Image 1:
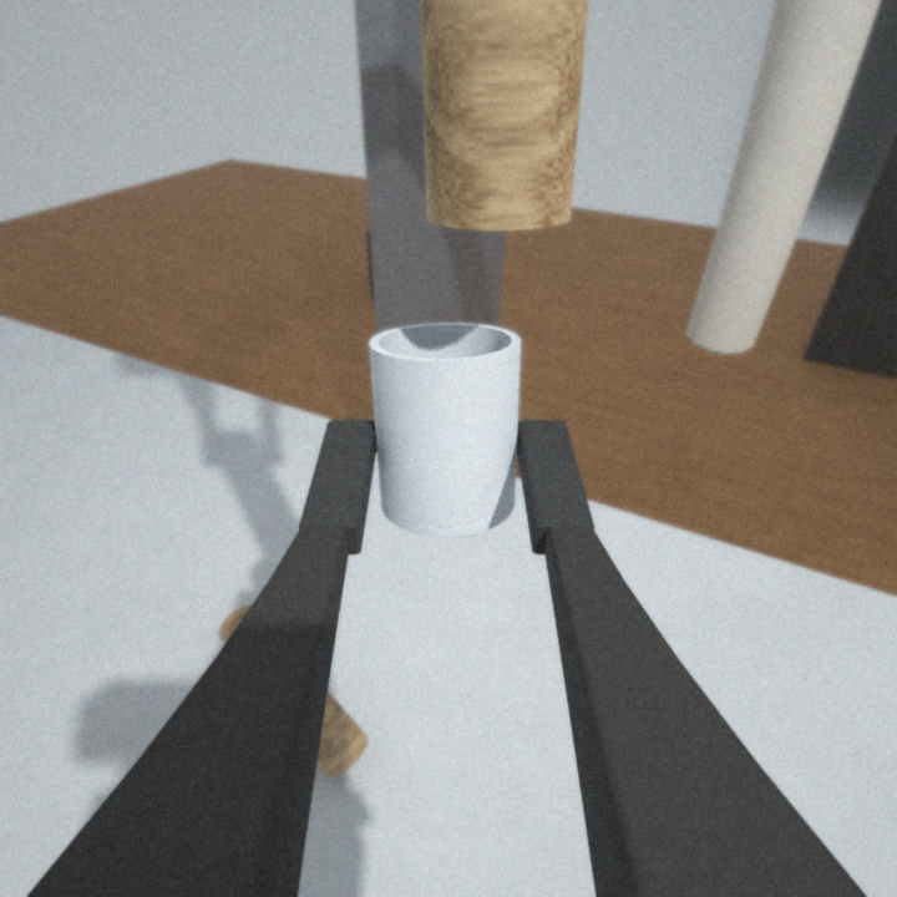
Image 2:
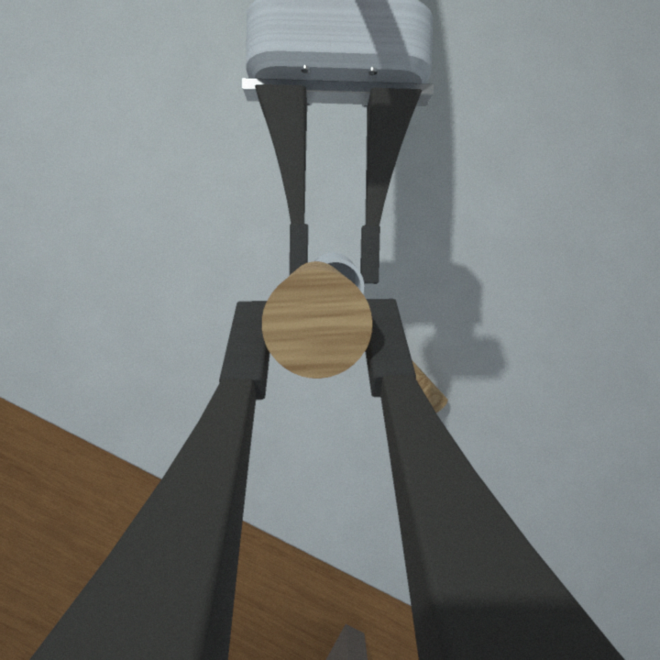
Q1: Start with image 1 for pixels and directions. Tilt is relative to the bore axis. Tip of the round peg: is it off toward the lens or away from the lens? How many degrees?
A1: Away from the lens, 4.8°
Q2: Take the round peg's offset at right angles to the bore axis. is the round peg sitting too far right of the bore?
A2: yes
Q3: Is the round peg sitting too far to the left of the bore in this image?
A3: No
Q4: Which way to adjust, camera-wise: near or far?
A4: Far.
